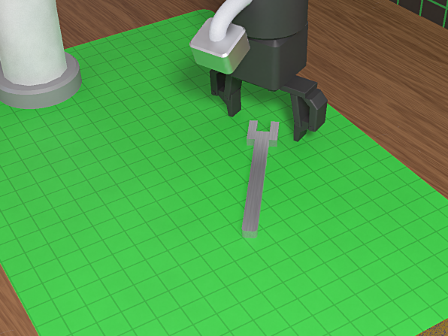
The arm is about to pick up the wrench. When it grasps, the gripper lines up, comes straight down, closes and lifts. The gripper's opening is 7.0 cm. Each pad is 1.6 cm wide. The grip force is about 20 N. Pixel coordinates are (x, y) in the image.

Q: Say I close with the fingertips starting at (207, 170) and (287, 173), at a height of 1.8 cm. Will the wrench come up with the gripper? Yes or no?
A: No
